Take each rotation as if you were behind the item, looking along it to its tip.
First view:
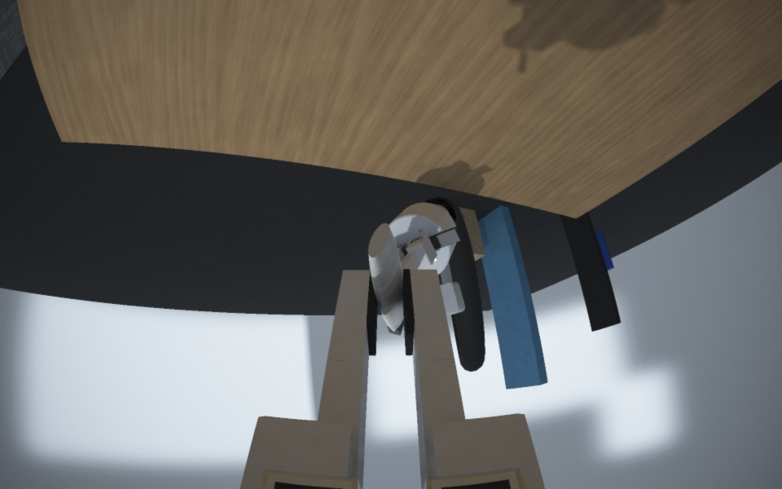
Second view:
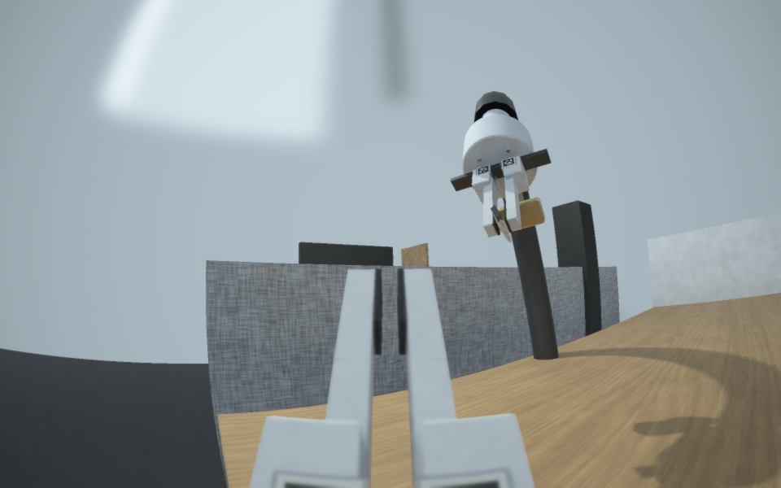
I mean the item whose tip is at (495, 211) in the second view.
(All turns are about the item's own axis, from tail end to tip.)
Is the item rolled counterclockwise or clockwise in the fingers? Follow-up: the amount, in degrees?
19 degrees clockwise
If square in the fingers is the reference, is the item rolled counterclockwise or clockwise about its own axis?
Clockwise
